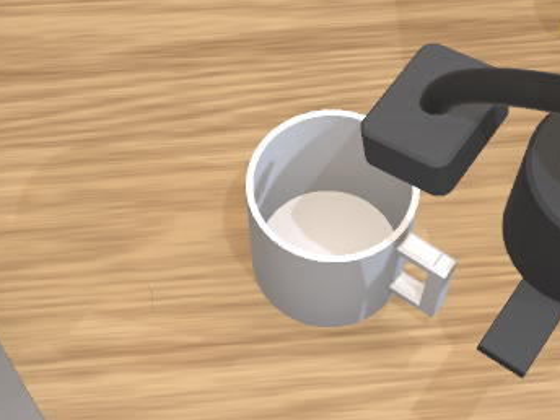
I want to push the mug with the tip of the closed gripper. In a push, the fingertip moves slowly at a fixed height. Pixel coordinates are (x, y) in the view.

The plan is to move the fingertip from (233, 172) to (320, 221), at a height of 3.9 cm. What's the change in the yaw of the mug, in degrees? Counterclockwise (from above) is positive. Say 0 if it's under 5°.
0
